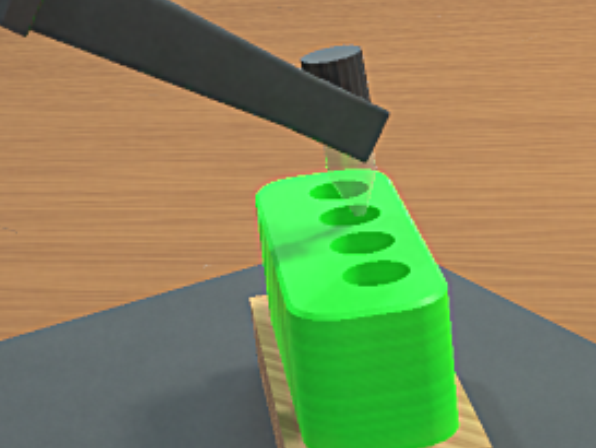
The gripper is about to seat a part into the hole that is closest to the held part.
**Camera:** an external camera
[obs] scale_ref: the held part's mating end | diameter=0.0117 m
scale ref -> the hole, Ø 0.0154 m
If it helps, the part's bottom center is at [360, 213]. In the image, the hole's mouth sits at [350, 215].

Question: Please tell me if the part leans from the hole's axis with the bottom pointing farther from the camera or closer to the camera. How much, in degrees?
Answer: 1° closer
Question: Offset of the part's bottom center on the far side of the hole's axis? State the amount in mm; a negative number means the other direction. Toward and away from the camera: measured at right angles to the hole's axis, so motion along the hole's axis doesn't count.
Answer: -6
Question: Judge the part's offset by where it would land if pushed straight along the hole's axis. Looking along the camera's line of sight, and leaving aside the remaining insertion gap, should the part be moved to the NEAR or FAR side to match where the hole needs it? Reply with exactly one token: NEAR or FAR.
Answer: FAR
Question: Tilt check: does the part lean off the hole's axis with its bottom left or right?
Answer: right
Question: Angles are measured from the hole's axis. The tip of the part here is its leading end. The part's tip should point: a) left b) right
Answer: a
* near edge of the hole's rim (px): [351, 225]
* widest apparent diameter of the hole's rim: 63 px
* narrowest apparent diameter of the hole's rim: 21 px
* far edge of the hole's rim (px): [349, 205]
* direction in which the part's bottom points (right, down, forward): [0.20, 0.92, 0.34]
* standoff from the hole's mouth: 2 mm
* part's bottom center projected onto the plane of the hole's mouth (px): [360, 223]
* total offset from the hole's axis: 7 mm
